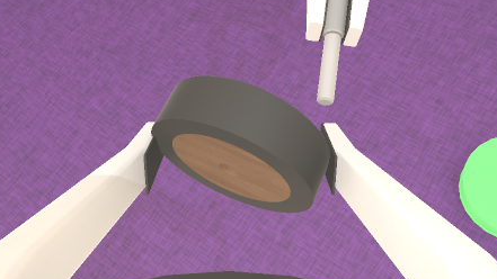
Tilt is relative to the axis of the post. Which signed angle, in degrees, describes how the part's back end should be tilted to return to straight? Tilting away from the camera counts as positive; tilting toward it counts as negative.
+5.9°

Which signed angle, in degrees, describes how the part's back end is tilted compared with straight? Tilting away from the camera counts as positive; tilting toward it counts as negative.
-5.9°

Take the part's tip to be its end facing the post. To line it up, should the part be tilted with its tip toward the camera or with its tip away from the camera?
Tilt it 5.9° with its tip toward the camera.

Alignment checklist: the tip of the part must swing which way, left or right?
left

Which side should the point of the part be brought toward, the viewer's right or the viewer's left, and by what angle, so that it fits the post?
The viewer's left, 14.1°

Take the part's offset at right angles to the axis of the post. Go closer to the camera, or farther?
Farther.

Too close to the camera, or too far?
Too close.

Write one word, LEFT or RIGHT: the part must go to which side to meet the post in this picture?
RIGHT
